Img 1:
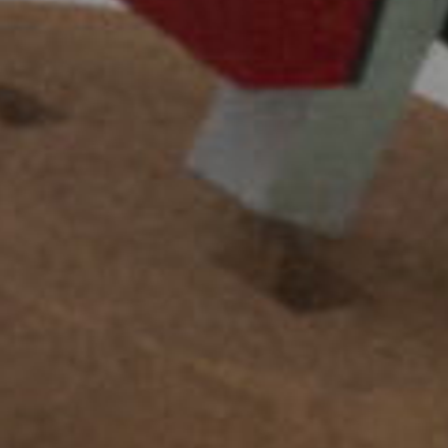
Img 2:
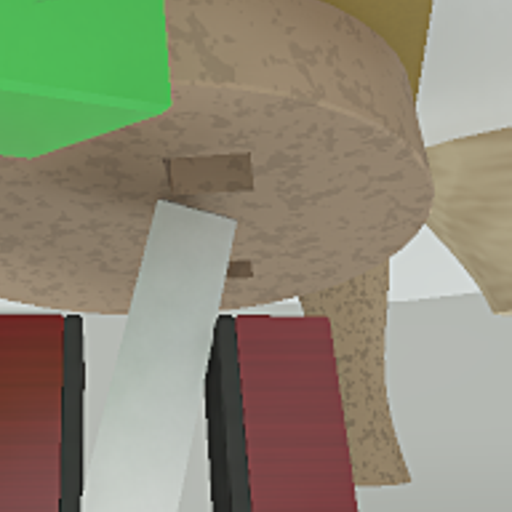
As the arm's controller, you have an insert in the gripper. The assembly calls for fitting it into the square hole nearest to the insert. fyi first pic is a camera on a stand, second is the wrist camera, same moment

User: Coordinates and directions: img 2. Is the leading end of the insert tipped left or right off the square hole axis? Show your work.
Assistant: Leading end at (195, 219)
30 mm back along its center line: (135, 480)
If it were straight, that would be at (212, 489)
The difference has a component of 77.9 px left
At about 9.31 px/mm, that's 77.9 / 9.31 = 8.4 mm
Its rear end leans asin(8.4 / 30) = 16° that way, so its leading end points right
=> Right

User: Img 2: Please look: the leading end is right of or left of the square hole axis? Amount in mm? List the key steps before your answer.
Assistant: Leading end at (195, 219), square hole at (209, 174)
Gap along the axis ≈ 2.6 mm
Pushed straight in, it lands at (193, 200)
Its miss has a component of 17.5 px left
Scale that way ≈ 8.06 px/mm
Offset = 17.5 / 8.06 = 2.2 mm
=> Left, 2.2 mm

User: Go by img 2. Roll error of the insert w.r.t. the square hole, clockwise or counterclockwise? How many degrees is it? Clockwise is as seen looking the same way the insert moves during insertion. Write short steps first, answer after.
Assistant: Across its leading end, its midline runs from (161, 210) to (229, 229)
Matched to the square hole, that would run from (161, 212) to (229, 227)
So it's rolled about 10° clockwise
=> Clockwise, 10 degrees

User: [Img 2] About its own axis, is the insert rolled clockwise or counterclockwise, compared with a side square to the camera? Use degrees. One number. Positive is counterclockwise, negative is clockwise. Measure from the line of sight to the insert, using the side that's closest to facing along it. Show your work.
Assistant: Across its leading end, its midline runs from (161, 210) to (229, 229)
Square to the camera, that would run from (161, 210) to (229, 229)
So it's rolled about 0°
=> 0

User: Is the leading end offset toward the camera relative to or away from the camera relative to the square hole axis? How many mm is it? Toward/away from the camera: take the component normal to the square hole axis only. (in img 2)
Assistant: Away, 7.2 mm

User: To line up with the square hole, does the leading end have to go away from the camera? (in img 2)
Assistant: No

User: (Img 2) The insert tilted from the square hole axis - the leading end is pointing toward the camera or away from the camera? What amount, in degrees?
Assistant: Toward, 3 degrees

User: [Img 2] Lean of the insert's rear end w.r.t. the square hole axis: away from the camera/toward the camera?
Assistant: Away
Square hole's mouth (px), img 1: (293, 278)
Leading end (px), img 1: (259, 207)
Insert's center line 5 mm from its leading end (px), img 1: (286, 150)
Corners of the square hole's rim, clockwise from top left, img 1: (204, 257), (288, 242), (381, 299), (298, 315)
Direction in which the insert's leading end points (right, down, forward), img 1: [-0.43, 0.90, 0.11]
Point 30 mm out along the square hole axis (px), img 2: (231, 447)
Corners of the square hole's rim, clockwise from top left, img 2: (162, 158), (250, 152), (254, 190), (172, 195)
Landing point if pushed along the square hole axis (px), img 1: (251, 235)

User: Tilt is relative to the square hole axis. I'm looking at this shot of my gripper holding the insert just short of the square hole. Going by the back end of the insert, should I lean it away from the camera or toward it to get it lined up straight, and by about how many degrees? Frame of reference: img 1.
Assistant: Toward the camera, 14°

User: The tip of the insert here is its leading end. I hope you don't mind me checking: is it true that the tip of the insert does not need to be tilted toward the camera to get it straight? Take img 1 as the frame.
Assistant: Yes
